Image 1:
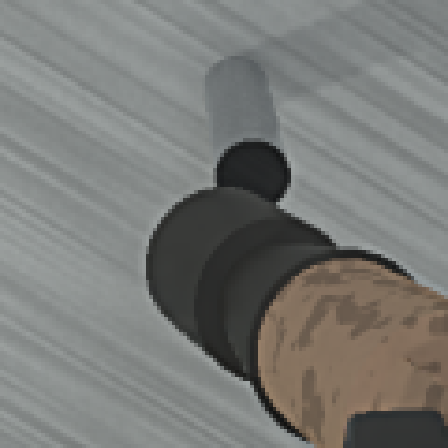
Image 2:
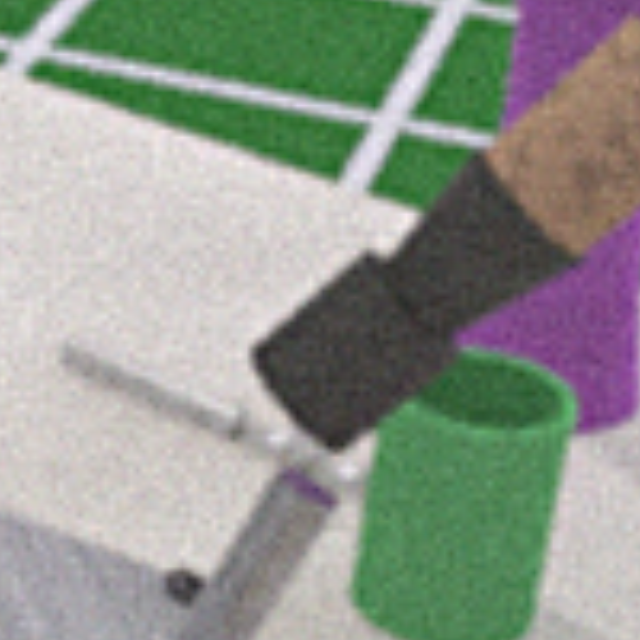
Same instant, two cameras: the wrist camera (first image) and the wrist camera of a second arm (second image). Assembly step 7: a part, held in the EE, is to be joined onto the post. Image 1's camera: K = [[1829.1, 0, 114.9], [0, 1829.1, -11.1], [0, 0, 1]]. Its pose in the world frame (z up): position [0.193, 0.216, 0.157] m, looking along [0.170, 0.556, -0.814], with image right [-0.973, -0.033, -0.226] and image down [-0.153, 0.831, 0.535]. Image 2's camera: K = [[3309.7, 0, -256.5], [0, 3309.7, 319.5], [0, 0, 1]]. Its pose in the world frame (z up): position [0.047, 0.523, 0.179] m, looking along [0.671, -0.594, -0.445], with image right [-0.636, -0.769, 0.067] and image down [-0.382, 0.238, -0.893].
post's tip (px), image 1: (252, 176)
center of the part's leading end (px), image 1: (218, 262)
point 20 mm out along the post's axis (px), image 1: (269, 265)
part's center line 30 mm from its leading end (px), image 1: (360, 359)
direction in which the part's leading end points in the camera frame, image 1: [-0.25, -0.07, 0.97]
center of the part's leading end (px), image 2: (294, 402)
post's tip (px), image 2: (308, 487)
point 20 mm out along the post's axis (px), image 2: (425, 299)
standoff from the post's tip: 6.9 mm
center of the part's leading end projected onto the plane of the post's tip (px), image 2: (254, 467)
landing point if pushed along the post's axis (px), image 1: (214, 231)

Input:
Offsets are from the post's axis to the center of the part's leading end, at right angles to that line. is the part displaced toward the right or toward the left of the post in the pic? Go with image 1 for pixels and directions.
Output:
toward the left

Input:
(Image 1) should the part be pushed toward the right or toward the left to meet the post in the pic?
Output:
toward the right

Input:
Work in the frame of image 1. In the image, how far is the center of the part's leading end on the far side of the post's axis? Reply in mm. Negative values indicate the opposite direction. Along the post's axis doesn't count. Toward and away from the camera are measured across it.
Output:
4.4

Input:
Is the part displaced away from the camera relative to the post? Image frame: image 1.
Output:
Yes

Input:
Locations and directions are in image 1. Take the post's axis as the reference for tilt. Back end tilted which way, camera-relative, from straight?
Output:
Toward the camera.

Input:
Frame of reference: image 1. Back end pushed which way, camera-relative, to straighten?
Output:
Away from the camera.

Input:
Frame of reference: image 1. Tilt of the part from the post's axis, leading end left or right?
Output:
left

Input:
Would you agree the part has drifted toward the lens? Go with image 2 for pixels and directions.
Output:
Yes

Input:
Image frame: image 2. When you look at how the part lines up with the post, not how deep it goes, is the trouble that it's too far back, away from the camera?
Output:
No
